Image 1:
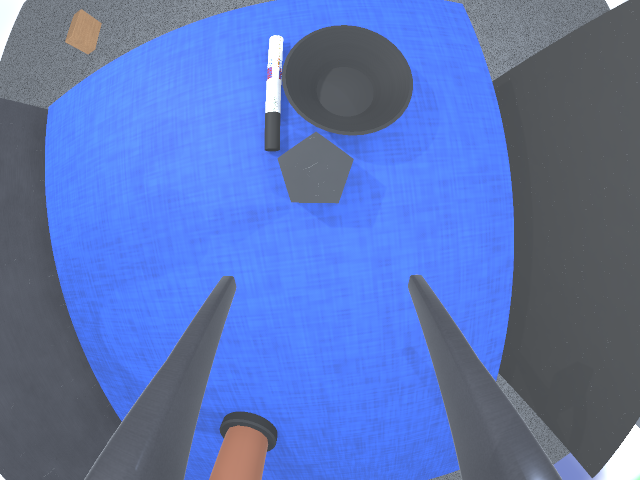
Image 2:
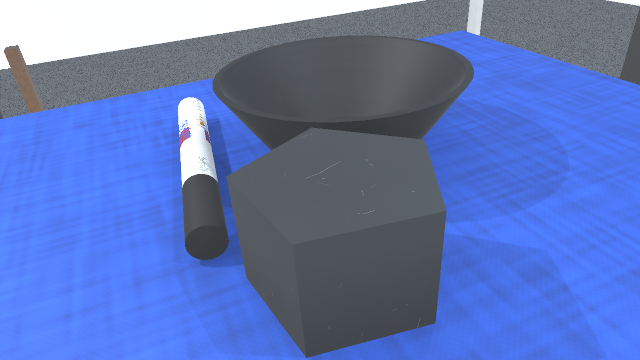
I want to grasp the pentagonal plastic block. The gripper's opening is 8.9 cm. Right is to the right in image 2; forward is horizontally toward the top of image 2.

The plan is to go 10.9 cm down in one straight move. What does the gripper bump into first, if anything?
Nothing
